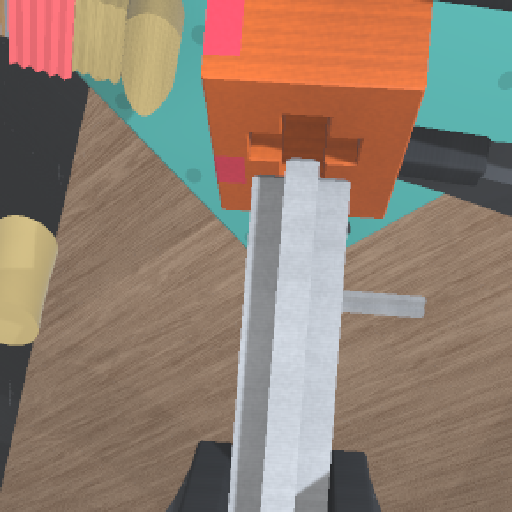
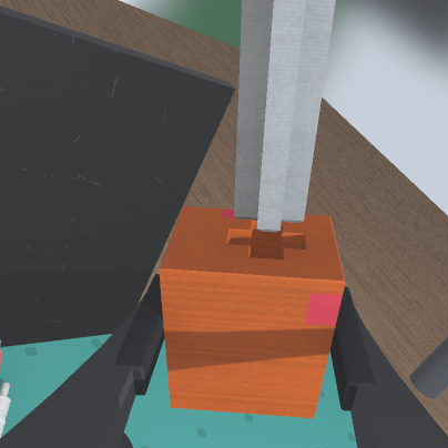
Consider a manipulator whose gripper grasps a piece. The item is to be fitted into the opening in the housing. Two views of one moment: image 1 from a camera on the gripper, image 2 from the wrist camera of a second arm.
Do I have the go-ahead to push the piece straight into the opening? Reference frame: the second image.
Yes. It's lined up and straight, so push it straight in.
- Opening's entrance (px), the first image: (303, 149)
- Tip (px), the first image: (301, 181)
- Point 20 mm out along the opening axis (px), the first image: (294, 271)
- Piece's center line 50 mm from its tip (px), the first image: (279, 488)
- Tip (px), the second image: (268, 217)
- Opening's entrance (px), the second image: (266, 238)
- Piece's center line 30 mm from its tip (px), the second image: (282, 66)
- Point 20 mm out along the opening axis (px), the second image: (274, 151)
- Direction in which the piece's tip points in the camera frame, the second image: [-0.04, 0.77, 0.64]
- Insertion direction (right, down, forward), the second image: [-0.04, 0.77, 0.64]
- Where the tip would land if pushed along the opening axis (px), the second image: (266, 238)
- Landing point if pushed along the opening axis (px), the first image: (303, 149)
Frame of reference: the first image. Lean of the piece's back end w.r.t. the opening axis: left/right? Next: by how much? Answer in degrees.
0 degrees
